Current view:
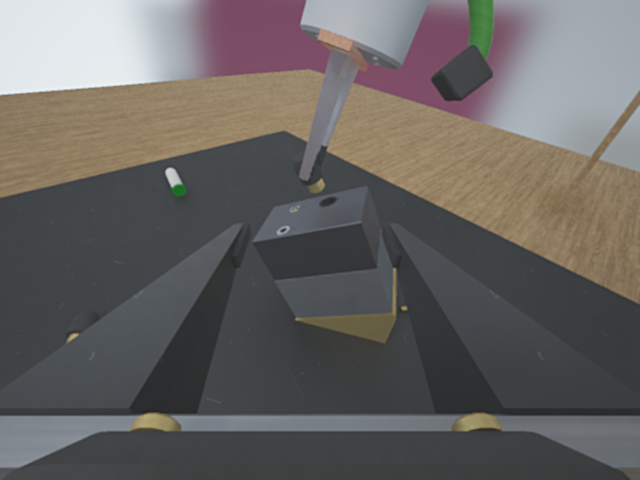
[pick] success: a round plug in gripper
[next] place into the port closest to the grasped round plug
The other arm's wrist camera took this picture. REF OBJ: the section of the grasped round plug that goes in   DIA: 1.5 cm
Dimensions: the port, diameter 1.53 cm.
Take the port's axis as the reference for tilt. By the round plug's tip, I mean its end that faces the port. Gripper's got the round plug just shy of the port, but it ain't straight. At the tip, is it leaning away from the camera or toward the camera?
Away
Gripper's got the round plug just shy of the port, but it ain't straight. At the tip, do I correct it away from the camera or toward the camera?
Toward
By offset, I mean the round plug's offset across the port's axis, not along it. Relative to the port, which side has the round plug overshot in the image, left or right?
Left
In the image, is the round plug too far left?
Yes
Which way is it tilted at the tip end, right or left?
right
